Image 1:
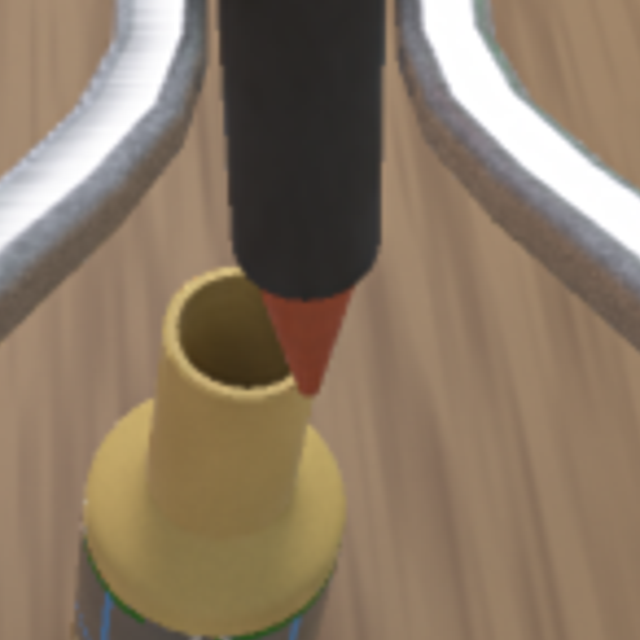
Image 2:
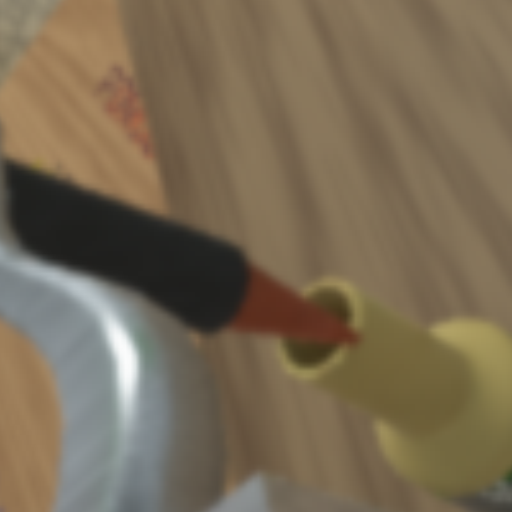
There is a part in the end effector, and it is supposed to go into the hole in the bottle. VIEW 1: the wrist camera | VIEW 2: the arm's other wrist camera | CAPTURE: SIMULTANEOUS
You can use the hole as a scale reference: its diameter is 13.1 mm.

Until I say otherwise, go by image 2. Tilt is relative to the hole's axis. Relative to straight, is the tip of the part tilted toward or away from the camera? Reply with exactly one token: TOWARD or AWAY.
TOWARD
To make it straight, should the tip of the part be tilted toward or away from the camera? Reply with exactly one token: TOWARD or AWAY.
AWAY
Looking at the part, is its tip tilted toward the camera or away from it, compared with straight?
toward
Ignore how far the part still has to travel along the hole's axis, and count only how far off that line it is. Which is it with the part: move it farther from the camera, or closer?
Move it farther from the camera, 8.5 mm.
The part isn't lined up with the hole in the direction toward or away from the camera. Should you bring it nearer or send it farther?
Farther
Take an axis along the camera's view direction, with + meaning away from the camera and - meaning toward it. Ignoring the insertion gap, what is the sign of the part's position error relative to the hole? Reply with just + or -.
-
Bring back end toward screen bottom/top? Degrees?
Toward screen top, 8°
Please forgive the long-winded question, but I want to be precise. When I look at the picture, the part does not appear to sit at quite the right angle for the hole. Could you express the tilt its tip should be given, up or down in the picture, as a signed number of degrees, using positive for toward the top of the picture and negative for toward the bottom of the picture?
-8°
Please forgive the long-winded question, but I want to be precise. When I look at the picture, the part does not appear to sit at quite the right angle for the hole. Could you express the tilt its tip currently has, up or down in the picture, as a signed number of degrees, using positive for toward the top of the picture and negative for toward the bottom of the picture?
+8°
